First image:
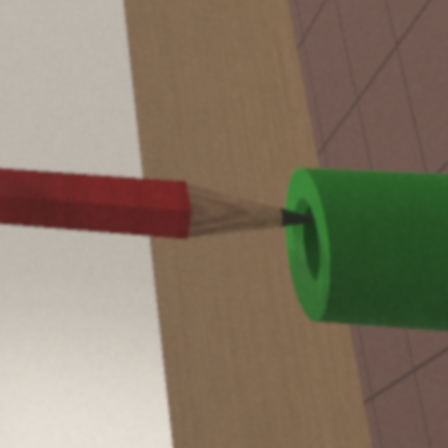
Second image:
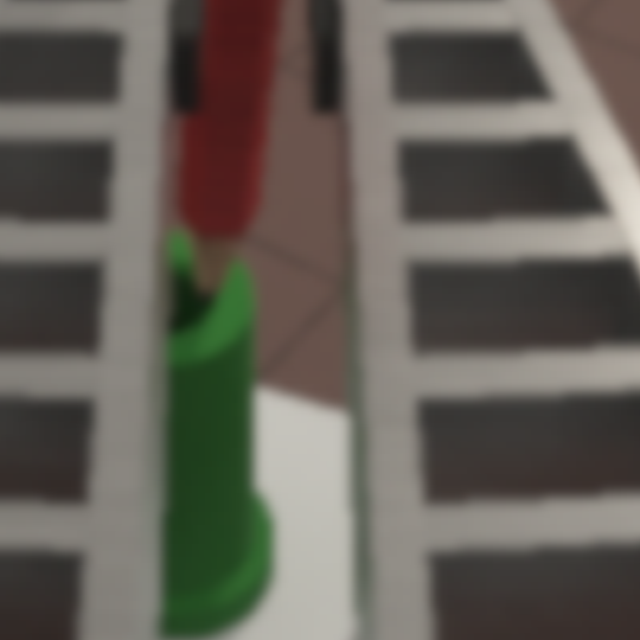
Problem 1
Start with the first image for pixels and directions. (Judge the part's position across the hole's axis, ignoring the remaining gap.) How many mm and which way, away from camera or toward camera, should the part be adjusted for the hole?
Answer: 3.5 mm away from the camera.
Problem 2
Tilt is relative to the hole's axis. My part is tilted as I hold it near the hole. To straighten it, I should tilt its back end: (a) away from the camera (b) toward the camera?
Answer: a
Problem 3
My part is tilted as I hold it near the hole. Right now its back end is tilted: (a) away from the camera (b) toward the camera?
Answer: b
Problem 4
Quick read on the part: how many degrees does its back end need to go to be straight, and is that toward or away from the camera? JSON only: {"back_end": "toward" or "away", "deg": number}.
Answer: {"back_end": "away", "deg": 5}
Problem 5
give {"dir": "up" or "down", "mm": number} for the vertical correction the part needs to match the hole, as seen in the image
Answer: {"dir": "down", "mm": 2.6}
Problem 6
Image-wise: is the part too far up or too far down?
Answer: Too far up
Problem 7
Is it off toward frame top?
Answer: Yes
